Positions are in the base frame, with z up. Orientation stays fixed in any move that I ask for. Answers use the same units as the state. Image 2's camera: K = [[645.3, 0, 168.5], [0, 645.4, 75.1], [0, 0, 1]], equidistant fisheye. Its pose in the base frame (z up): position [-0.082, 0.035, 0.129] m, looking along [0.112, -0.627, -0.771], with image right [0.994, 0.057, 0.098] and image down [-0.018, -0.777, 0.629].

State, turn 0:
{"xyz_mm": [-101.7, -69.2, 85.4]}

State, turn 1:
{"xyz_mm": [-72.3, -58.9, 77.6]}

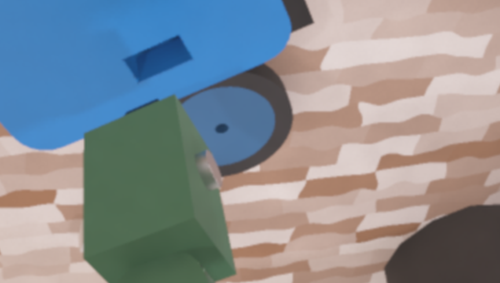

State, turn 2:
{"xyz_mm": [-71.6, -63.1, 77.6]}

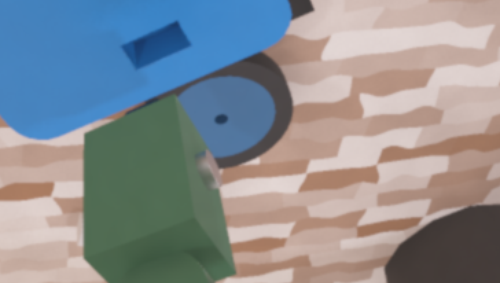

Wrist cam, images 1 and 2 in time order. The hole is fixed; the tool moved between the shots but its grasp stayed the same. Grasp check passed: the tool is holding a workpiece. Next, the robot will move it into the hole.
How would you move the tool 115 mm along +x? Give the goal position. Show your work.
Now at [-71.6, -63.1, 77.6]
Move by [115.0, 0.0, 0.0]
x: -71.6 + 115.0 = 43.4
y: -63.1 + 0.0 = -63.1
z: 77.6 + 0.0 = 77.6
Answer: [43.4, -63.1, 77.6]
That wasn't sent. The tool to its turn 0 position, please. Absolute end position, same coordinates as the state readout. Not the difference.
[-101.7, -69.2, 85.4]
